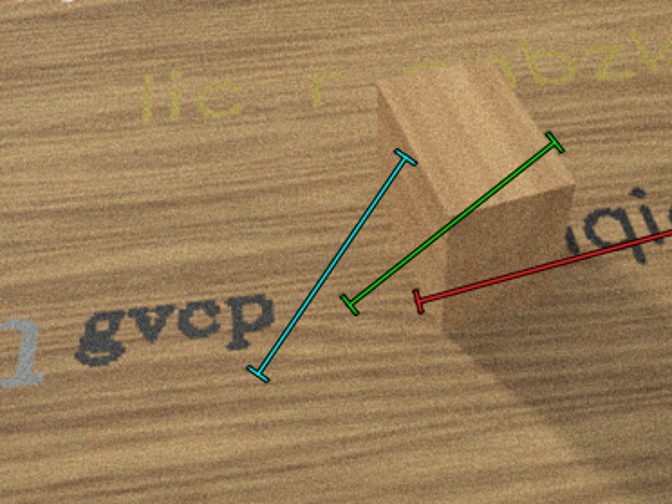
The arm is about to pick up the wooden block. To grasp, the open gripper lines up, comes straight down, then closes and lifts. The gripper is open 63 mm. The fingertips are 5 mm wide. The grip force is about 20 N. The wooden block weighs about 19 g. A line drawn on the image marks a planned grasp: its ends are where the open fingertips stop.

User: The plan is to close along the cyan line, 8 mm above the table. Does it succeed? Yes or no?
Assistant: No
